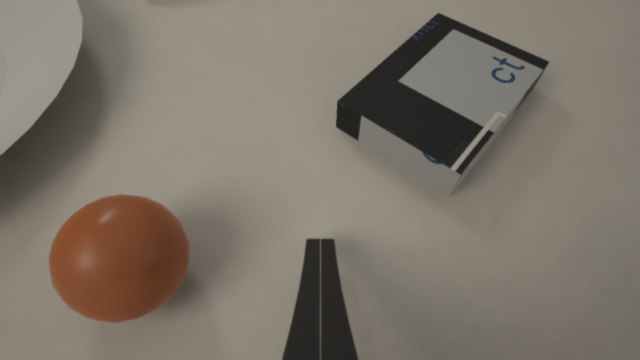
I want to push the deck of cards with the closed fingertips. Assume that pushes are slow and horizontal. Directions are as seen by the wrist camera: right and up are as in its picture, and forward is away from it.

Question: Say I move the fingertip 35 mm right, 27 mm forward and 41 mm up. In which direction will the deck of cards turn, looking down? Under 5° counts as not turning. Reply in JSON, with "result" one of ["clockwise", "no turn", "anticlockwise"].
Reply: {"result": "no turn"}
